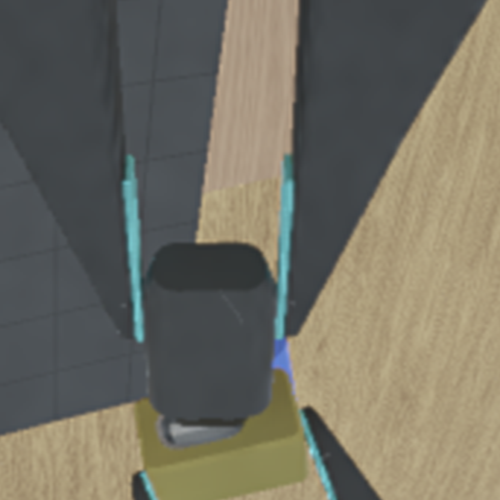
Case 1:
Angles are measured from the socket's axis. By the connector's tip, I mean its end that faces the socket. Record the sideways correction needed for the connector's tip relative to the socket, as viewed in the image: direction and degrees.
Right, 9.1°
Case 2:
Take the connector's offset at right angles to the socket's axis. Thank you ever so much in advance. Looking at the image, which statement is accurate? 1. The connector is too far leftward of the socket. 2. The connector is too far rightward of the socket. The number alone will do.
2
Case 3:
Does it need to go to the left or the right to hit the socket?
left
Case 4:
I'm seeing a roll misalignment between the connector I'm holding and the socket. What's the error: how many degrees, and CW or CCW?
9.7° CW
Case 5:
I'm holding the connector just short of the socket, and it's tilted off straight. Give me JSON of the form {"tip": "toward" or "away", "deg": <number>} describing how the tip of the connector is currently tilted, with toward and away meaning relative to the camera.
{"tip": "toward", "deg": 5.1}
